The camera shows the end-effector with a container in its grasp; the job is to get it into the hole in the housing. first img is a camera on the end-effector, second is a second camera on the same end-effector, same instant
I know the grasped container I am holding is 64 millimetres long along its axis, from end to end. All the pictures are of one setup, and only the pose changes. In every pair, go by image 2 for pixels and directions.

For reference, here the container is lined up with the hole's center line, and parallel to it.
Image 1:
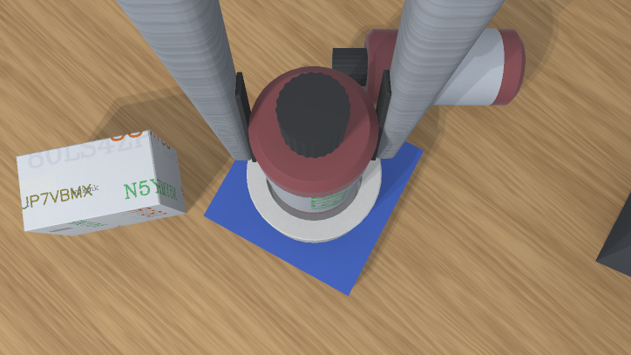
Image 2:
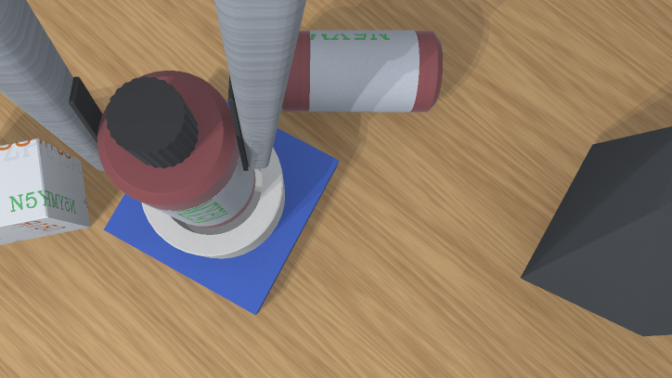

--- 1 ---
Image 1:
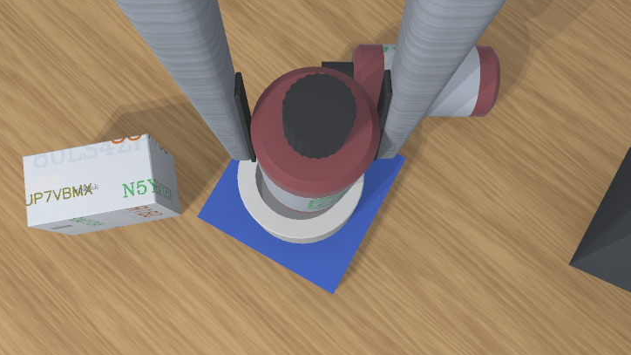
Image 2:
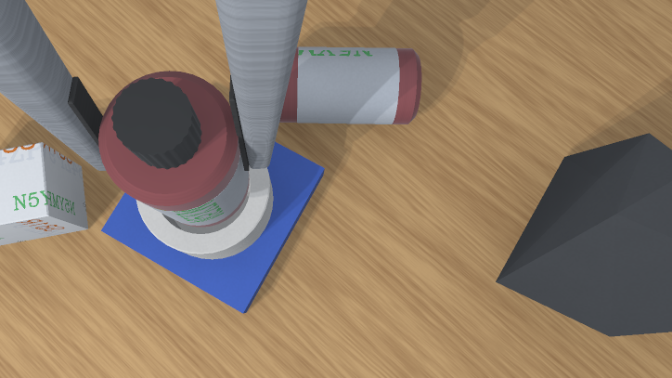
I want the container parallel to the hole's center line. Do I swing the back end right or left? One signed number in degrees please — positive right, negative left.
-3
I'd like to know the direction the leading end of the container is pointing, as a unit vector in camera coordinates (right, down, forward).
[-0.02, 0.15, 0.99]

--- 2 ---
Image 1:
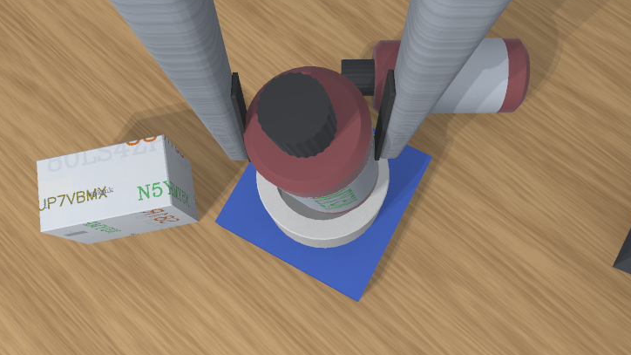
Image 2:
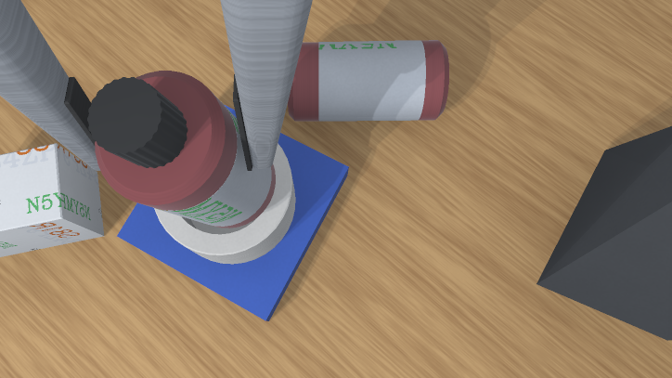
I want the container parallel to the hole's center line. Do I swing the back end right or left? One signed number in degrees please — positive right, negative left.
7
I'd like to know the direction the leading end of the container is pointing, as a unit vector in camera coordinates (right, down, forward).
[0.18, 0.15, 0.97]

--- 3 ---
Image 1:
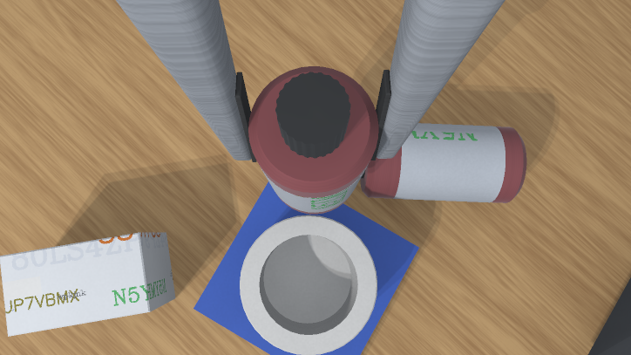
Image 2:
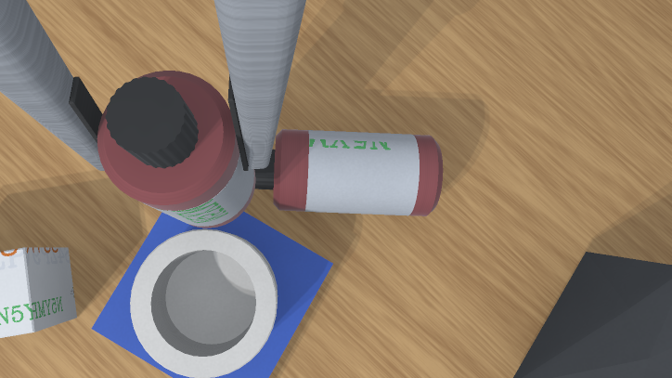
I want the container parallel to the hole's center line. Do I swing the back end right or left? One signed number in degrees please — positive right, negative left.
2
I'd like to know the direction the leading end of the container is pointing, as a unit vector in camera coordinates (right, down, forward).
[0.02, 0.15, 0.99]

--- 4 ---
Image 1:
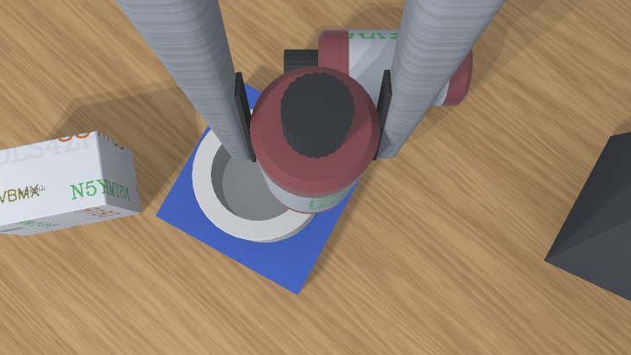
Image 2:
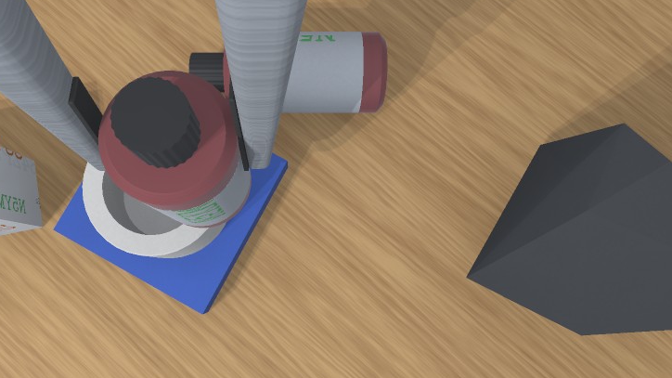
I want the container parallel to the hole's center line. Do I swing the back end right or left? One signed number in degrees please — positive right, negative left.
-2
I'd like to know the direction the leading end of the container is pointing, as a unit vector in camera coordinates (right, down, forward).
[-0.01, 0.15, 0.99]
